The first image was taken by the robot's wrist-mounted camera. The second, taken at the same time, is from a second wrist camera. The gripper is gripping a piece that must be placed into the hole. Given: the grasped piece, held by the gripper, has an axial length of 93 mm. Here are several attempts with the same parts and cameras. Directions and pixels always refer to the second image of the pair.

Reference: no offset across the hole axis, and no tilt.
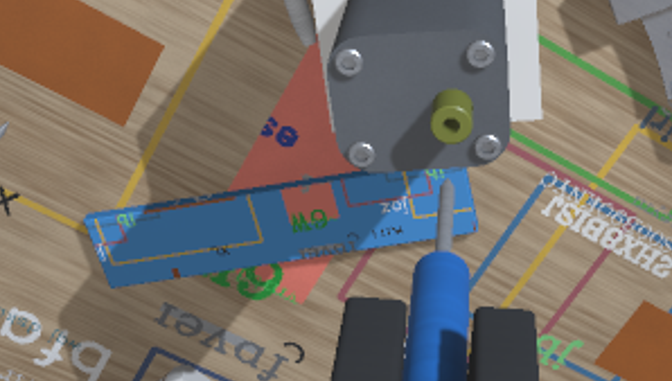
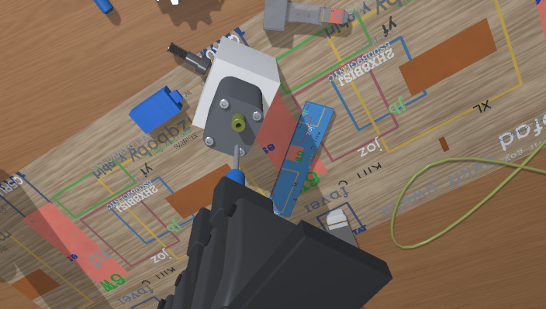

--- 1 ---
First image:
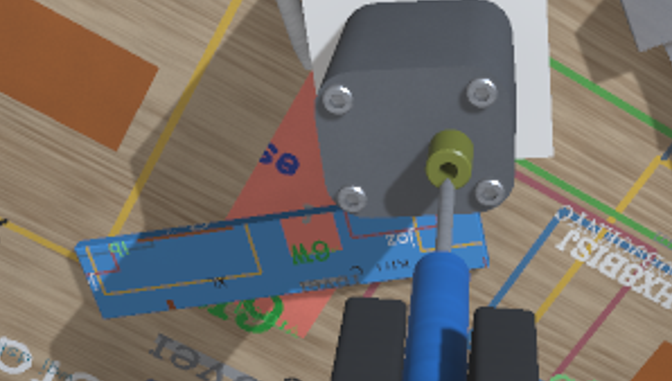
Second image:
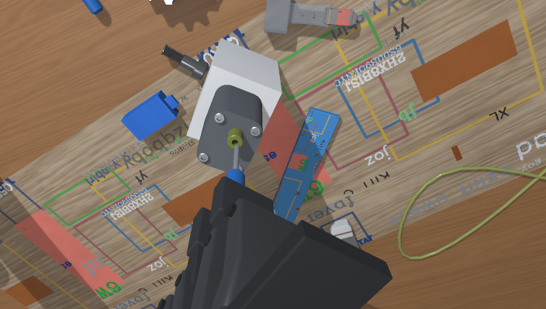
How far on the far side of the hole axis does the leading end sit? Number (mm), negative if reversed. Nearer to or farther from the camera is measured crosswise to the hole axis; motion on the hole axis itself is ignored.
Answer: 1
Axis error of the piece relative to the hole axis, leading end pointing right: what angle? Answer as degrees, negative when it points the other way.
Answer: -1
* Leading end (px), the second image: [237, 144]

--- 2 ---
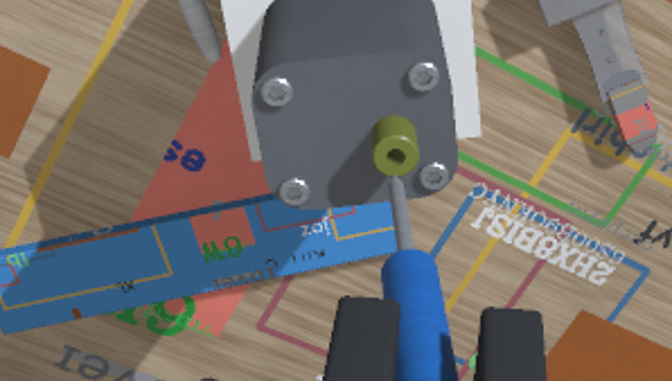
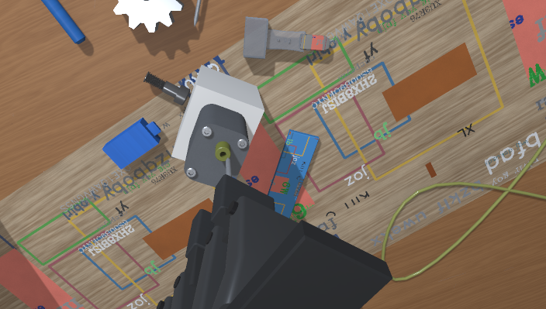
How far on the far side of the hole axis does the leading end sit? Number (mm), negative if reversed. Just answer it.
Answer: 2
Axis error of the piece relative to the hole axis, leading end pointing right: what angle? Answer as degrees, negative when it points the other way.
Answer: -1
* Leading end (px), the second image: [227, 158]
